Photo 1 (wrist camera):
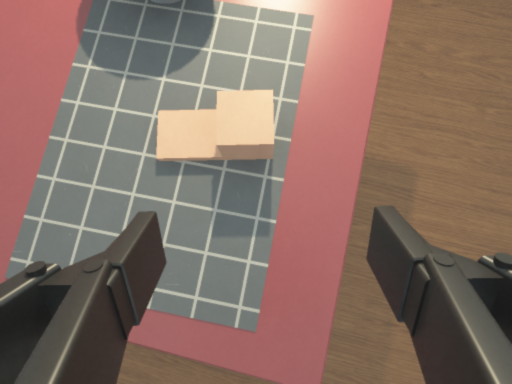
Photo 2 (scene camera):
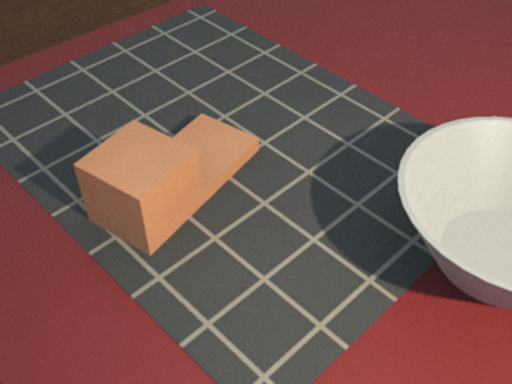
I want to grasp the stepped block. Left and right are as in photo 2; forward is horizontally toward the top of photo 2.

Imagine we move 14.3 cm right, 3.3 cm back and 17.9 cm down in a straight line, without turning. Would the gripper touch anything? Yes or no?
Yes
